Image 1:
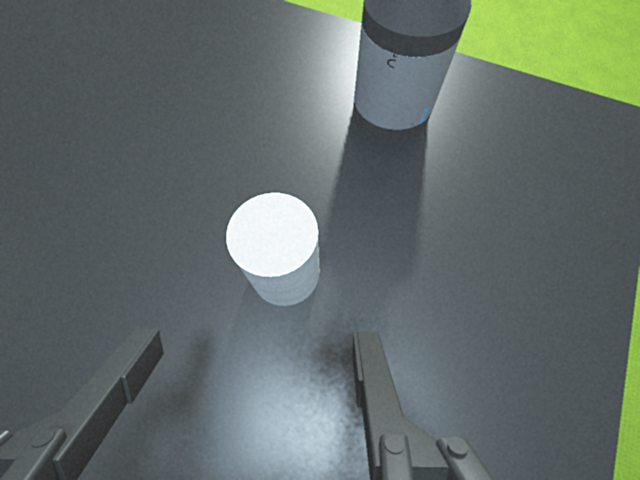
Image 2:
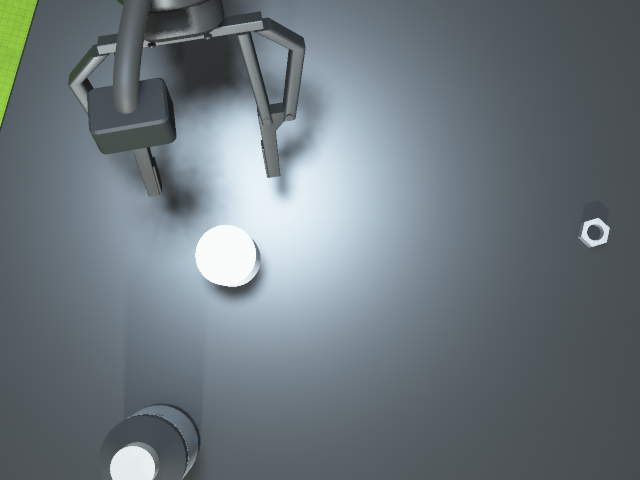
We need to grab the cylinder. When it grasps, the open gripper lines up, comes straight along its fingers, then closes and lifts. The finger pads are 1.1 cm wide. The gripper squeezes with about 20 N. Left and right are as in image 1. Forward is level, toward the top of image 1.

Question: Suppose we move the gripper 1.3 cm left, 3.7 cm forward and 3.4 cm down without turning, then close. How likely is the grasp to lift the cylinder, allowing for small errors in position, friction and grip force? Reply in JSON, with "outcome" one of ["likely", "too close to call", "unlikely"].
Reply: {"outcome": "unlikely"}

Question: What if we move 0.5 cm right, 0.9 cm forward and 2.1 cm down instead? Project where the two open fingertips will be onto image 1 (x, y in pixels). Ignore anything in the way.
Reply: (197, 325) and (360, 327)

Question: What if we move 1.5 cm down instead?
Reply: (176, 345) and (350, 348)

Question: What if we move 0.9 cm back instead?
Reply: (157, 366) and (353, 369)

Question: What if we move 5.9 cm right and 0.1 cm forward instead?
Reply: (318, 338) and (511, 340)

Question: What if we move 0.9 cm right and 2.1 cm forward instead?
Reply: (193, 286) and (373, 288)

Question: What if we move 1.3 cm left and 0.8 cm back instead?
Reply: (123, 365) and (318, 367)

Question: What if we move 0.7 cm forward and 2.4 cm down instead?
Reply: (187, 331) and (348, 333)

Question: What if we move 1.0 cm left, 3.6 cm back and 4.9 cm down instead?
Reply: (171, 433) and (325, 436)
